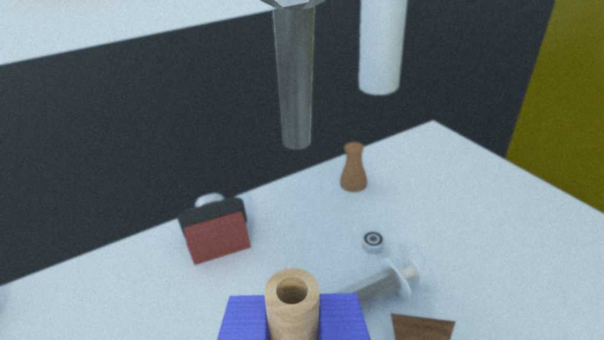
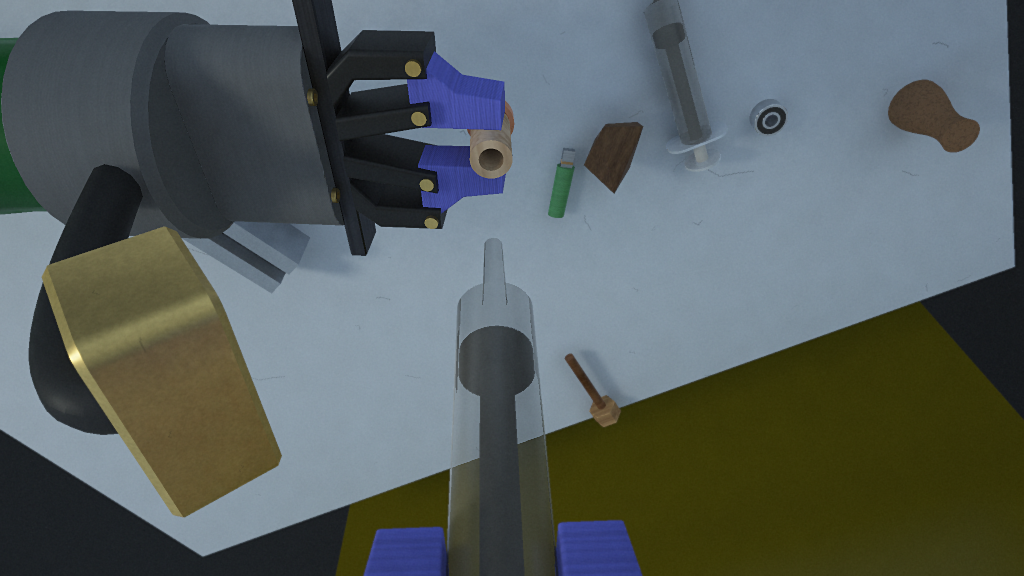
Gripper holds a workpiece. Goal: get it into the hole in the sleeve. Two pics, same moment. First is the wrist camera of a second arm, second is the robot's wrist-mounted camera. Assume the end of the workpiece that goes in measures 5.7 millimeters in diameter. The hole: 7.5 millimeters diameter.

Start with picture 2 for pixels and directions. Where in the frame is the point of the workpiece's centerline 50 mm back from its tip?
(497, 400)
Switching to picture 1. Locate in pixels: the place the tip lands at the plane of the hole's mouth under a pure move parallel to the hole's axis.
(300, 290)
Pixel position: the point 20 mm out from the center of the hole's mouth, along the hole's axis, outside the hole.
(289, 229)
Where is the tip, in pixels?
(296, 142)
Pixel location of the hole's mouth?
(292, 290)
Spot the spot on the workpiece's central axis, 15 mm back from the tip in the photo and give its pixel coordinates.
(294, 53)
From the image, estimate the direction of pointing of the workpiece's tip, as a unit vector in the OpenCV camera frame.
[0.01, 0.81, 0.59]
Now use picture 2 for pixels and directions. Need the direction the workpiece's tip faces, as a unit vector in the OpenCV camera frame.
[-0.04, -0.65, 0.76]
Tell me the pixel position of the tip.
(493, 245)
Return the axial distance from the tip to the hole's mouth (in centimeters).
4.05 cm
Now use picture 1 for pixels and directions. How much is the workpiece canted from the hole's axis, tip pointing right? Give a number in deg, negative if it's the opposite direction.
0
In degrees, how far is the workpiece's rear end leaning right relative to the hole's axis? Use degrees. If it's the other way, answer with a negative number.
0
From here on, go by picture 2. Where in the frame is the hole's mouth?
(491, 159)
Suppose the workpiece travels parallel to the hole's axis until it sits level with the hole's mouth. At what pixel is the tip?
(491, 165)
